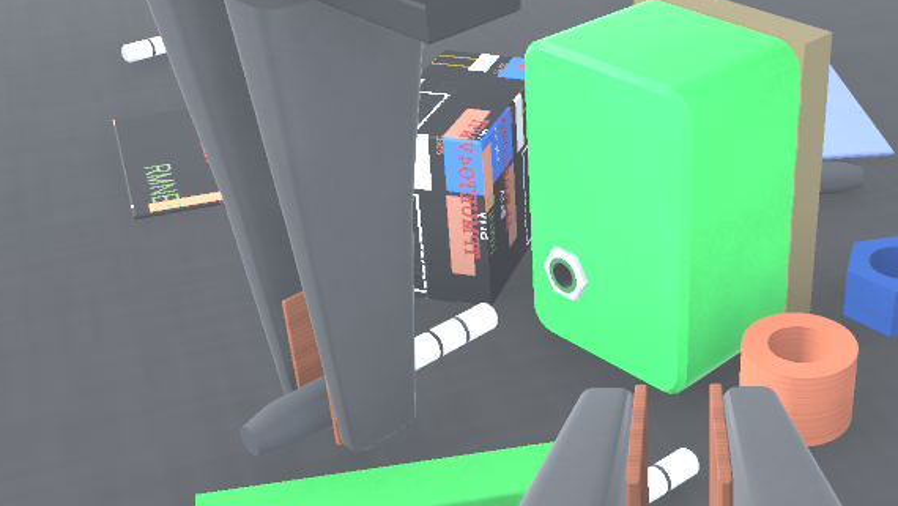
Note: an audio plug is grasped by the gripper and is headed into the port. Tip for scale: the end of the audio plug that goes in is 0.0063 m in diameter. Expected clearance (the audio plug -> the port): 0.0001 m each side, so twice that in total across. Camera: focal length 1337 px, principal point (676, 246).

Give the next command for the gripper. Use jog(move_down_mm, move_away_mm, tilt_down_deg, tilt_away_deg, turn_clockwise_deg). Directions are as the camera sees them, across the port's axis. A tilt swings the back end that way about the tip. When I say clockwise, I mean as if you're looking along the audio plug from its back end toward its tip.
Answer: jog(0.0, 0.0, 0, 0, 0)

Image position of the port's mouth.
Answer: (562, 275)

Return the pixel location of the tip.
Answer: (490, 313)

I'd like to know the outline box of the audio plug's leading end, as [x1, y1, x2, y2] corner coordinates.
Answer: [484, 304, 497, 322]

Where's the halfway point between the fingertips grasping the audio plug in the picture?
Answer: (352, 415)

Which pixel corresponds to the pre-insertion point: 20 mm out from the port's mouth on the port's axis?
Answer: (500, 308)

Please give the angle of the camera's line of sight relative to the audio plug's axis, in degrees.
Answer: 57°

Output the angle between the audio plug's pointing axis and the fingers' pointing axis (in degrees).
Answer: 88°

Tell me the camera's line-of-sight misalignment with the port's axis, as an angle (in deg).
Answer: 54°

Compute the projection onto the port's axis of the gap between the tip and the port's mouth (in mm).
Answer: 22.9 mm

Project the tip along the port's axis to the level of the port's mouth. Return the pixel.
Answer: (562, 275)
